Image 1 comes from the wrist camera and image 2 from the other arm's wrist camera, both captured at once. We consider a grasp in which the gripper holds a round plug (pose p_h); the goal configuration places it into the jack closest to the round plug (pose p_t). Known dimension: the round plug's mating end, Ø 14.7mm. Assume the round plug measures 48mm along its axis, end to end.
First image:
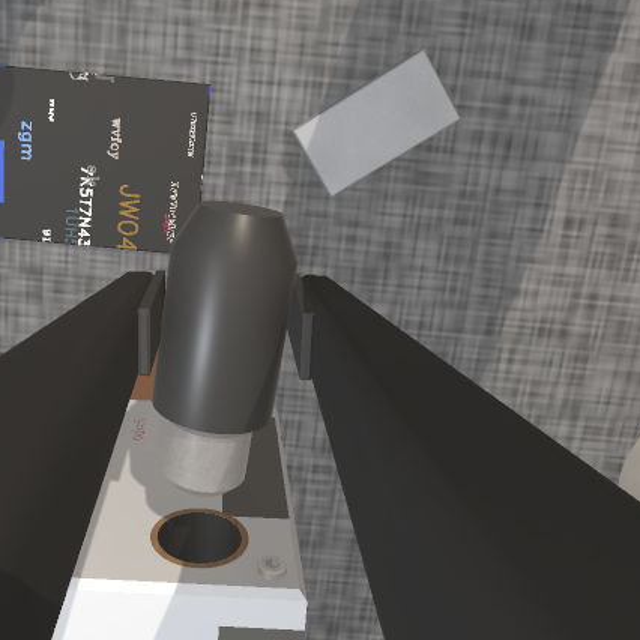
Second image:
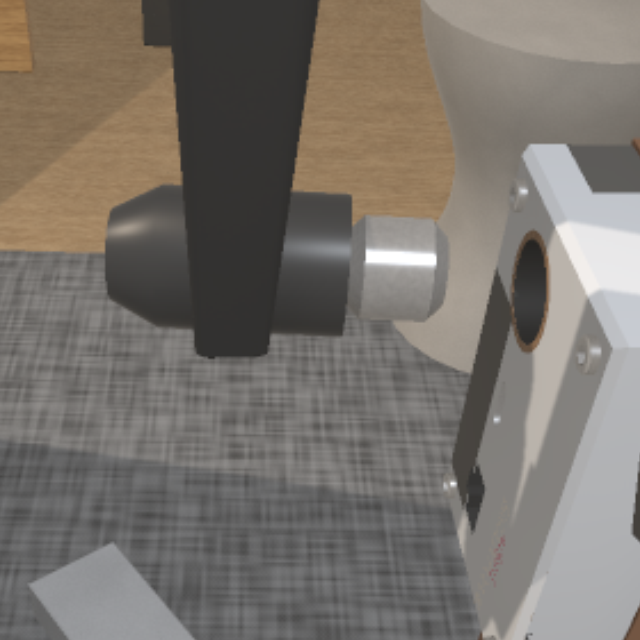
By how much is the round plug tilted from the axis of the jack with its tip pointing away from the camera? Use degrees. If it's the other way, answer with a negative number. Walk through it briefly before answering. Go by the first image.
If it were straight, the round plug would be seen about 60° from end-on
It's seen about 60° from end-on
Its tail end leans 60 - 60 = 0°
Answer: 0
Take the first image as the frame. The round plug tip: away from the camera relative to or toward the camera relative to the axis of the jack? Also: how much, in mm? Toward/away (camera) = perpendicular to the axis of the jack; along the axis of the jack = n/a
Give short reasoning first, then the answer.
The first image: tip at [201, 480], jack at [199, 536]
The second image: tip at [442, 271], jack at [529, 292]
Let g be the gap along the axis, d the offset away from the first image's camera, and s the offset to the right in the first image
s ≈ -0.1 mm
In the first image it looks 9.1 mm out along the axis: 0.82 g + 0.57 d = 9.1
In the second image it looks -2.9 mm across the axis (down is positive): 0.83 d - 0.56 s = -2.9
Solving: g = 13.6 mm, d = -3.6 mm
Answer: toward, 3.6 mm
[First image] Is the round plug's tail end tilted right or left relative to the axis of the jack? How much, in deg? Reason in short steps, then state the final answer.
Tip at [201, 480]
30 mm back along its center line: [225, 315]
If it were straight, that would be at [207, 314]
The difference has a component of 17.7 px right
At about 6.16 px/mm, that's 17.7 / 6.16 = 2.9 mm
Its tail end leans asin(2.9 / 30) = 6° that way, so its tip points left
Answer: right, 6°
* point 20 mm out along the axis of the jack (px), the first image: [203, 436]
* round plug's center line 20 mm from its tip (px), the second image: [304, 264]
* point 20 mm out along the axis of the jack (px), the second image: [394, 291]
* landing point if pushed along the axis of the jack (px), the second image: [534, 272]
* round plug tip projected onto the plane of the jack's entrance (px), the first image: [198, 548]
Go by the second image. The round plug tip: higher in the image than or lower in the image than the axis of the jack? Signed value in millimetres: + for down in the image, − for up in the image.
-2.9
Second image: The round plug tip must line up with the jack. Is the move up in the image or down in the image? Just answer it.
down
